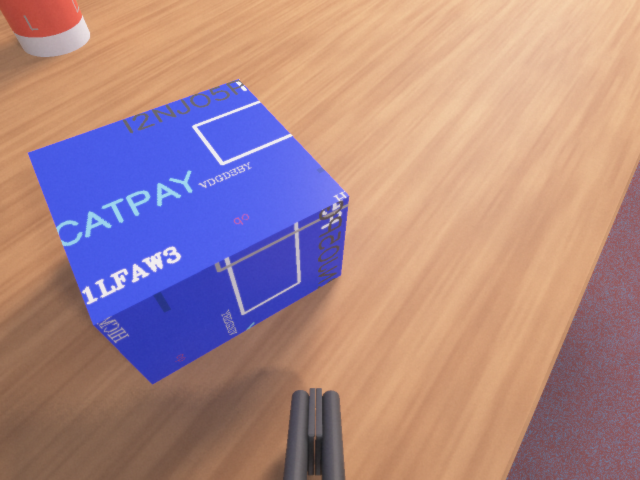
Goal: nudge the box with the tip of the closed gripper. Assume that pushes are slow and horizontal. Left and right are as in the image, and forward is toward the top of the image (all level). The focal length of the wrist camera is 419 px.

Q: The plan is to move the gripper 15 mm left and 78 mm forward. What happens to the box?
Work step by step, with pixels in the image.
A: The push goes from (315, 405) to (285, 240).
In the image, it goes mostly up.
The center of mass is at (198, 219). Projected to the push's height, it's at (206, 241).
The push's line passes right of the center of mass.
Pushing up, right of the center of mass, turns it counterclockwise.
Answer: It slides, and turns counterclockwise by about 25° (seen from above).
